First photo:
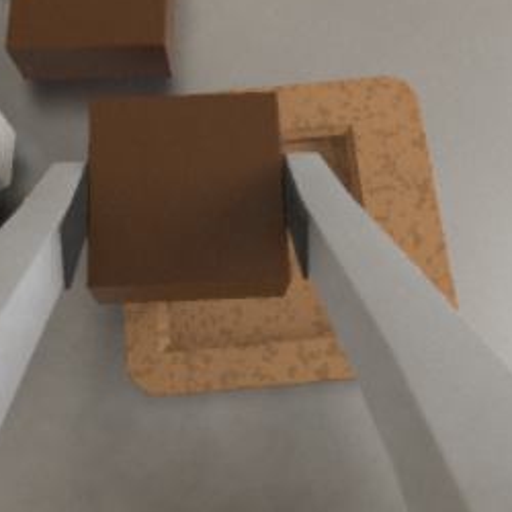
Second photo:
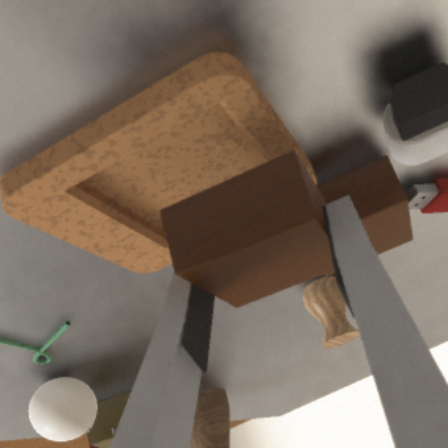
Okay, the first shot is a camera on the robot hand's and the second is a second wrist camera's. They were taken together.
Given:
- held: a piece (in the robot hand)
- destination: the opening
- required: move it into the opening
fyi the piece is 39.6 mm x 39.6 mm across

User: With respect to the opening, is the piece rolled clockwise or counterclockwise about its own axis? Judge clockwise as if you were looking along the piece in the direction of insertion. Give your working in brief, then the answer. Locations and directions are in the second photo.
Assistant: Across its leading end, its midline runs from (195, 233) to (313, 182)
Matched to the opening, that would run from (196, 234) to (312, 181)
So it's rolled about 2° clockwise
Answer: clockwise
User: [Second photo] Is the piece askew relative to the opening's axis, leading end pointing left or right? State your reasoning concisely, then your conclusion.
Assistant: Leading end at (252, 208)
20 mm back along its center line: (270, 269)
If it were straight, that would be at (273, 268)
The difference has a component of 3.2 px left
At about 3.53 px/mm, that's 3.2 / 3.53 = 0.9 mm
Its tail end leans asin(0.9 / 20) = 3° that way, so its leading end points right
Answer: right
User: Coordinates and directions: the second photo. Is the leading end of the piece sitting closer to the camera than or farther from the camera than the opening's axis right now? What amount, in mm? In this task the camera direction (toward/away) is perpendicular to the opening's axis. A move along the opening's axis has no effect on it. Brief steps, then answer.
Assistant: The second photo: leading end at (252, 208), opening at (189, 187)
The first photo: leading end at (188, 211), opening at (259, 233)
Let g be the gap along the axis, d the offset away from the second photo's camera, and s the offset to the right in the second photo
s ≈ 15.7 mm
In the second photo it looks 10.8 mm out along the axis: 0.84 g + 0.55 d - 0.03 s = 10.8
In the first photo it looks 4.7 mm out along the axis: 0.24 g + 0.95 d + 0.21 s = 4.7
Solving: g = 14.9 mm, d = -2.3 mm
Answer: closer, 2.3 mm
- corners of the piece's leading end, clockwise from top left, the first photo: (102, 133), (269, 126), (281, 295), (101, 302)
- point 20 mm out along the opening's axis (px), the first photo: (259, 211)
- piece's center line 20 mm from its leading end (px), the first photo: (186, 184)
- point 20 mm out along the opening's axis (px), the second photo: (207, 243)
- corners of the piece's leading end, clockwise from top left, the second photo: (161, 209), (292, 150), (329, 208), (222, 253)
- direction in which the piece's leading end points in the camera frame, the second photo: [-0.28, -0.92, 0.29]
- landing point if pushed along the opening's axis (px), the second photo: (238, 167)
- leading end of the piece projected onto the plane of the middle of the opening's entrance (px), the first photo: (193, 227)
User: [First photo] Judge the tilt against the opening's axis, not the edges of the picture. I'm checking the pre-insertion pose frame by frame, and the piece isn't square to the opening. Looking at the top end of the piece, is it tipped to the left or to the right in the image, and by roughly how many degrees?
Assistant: To the right, about 3°
